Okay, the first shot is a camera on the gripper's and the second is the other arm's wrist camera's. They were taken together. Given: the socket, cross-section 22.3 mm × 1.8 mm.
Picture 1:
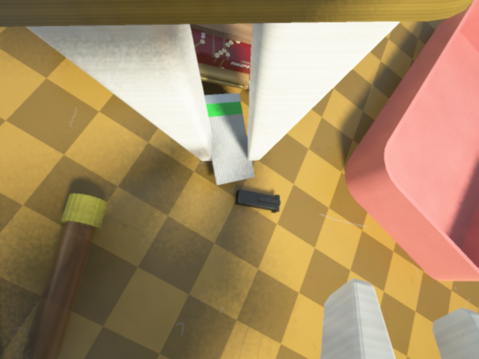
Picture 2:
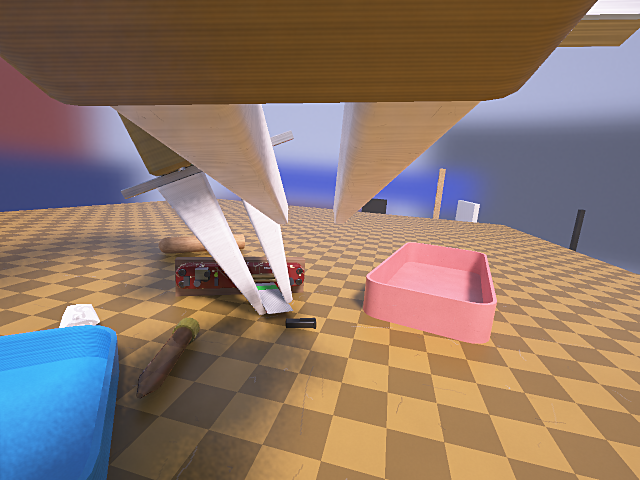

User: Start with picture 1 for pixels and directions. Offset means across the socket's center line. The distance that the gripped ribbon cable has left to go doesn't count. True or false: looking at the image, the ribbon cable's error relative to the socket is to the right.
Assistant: False
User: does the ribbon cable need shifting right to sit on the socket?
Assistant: yes
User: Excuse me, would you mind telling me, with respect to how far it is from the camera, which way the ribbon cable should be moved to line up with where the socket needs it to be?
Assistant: Nearer the camera
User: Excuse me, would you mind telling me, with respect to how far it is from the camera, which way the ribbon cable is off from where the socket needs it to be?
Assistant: Too far from the camera
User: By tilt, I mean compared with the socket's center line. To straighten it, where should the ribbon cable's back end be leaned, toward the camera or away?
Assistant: It should be leaned toward the camera.
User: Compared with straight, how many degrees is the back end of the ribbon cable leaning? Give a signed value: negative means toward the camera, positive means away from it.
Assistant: +18.8°
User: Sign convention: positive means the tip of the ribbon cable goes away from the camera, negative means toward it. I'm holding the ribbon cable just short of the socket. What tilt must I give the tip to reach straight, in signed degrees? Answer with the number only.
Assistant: 18.8
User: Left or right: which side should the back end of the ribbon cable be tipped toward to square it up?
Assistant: Left
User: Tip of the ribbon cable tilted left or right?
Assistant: Left
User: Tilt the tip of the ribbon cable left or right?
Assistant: Right
